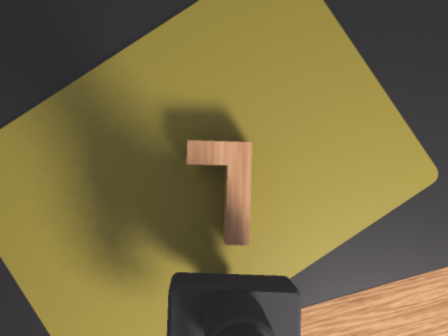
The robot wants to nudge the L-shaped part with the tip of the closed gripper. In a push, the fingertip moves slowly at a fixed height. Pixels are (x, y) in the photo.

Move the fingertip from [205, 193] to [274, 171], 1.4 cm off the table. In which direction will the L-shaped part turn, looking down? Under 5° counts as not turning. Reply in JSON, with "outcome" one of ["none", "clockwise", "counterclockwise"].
{"outcome": "counterclockwise"}
